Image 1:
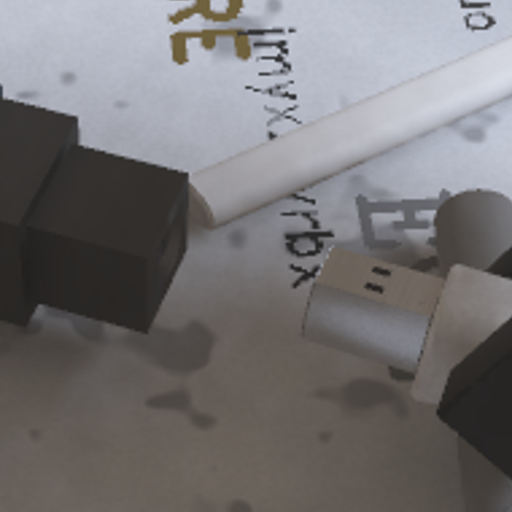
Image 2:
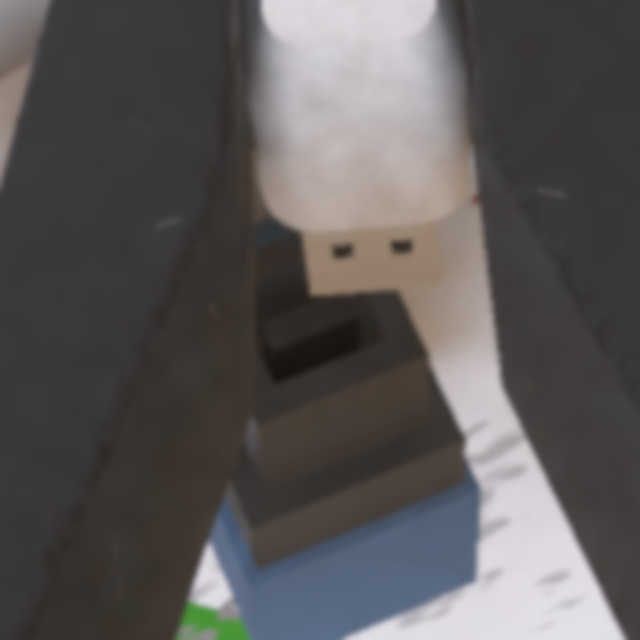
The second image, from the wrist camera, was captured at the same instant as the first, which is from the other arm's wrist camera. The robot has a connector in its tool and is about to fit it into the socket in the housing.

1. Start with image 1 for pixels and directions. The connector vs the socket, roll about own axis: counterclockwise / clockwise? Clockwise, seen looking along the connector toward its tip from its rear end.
clockwise
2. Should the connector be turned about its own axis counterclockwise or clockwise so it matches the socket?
counterclockwise
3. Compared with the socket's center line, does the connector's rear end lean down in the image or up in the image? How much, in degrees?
2° down
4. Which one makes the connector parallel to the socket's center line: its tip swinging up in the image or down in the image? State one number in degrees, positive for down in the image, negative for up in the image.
2
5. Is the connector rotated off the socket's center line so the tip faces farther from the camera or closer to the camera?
closer
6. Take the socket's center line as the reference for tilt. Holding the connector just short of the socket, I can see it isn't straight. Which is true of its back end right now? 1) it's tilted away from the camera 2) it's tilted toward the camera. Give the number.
1
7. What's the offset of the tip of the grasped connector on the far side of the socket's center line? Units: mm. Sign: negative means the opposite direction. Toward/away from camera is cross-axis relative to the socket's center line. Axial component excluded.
-5
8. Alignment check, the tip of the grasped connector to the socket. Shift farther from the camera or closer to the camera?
farther
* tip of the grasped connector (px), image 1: (313, 294)
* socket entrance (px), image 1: (167, 254)
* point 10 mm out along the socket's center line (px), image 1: (259, 278)
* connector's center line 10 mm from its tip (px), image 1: (411, 323)
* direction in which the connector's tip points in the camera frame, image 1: [-0.93, -0.30, 0.19]
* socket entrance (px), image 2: (308, 314)
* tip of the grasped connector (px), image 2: (372, 239)
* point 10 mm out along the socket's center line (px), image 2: (303, 252)
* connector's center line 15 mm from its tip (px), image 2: (360, 117)
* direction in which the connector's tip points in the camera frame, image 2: [0.06, 0.55, 0.83]
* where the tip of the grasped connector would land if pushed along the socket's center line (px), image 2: (376, 343)
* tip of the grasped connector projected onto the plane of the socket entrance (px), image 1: (157, 252)
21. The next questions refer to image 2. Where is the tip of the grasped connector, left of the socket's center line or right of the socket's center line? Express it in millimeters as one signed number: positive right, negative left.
4
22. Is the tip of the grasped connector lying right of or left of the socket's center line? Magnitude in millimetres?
4 mm right
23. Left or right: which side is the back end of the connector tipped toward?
Left
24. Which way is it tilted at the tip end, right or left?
right
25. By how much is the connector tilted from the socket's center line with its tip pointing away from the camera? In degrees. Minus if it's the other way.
-3
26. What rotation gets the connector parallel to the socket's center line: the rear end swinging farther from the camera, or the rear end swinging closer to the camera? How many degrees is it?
3° closer
